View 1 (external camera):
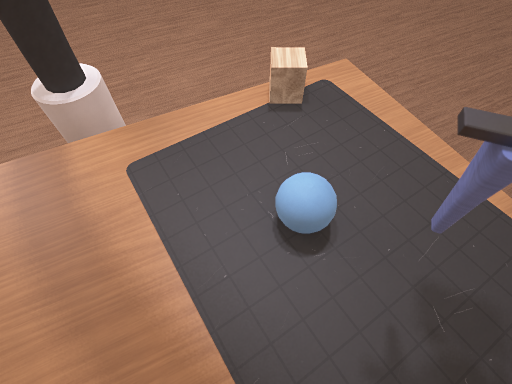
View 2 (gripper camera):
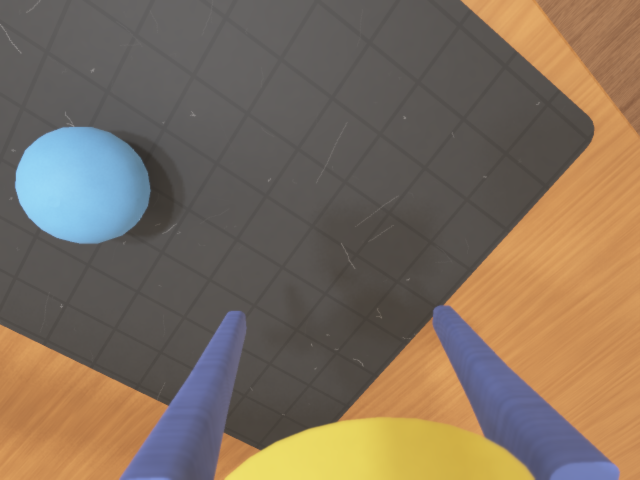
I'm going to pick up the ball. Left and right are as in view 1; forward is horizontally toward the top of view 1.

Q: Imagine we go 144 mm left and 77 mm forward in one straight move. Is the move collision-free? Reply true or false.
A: true
